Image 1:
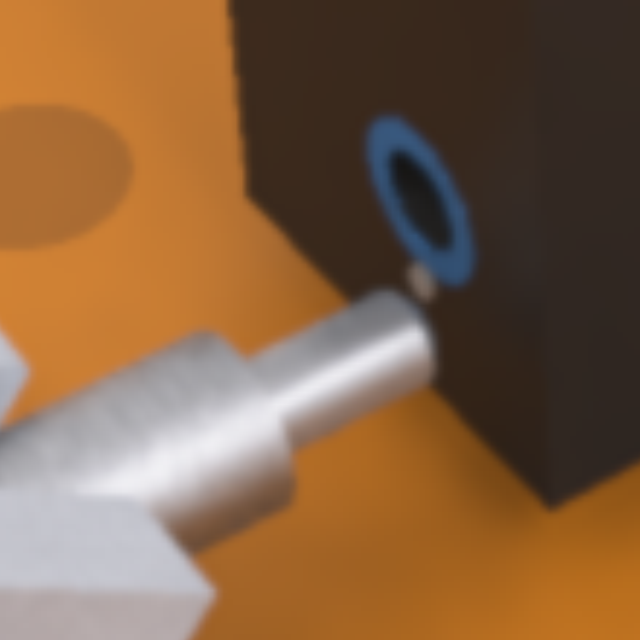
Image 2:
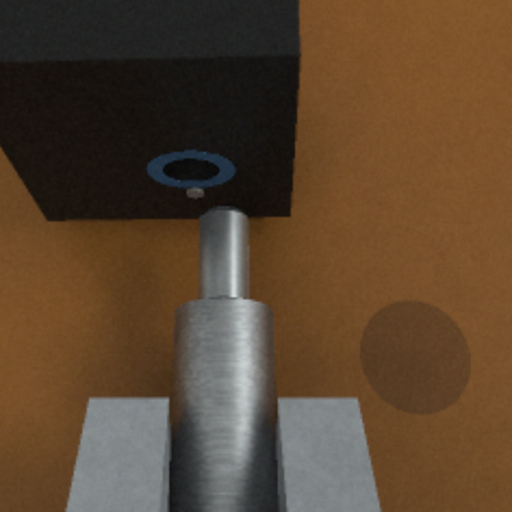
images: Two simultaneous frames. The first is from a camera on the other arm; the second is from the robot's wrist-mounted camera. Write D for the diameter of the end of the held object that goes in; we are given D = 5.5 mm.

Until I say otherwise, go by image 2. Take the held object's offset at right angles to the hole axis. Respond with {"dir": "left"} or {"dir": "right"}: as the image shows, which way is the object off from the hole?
{"dir": "right"}
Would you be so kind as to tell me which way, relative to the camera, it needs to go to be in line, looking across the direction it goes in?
Toward the camera
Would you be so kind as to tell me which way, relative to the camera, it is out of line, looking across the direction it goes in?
Away from the camera
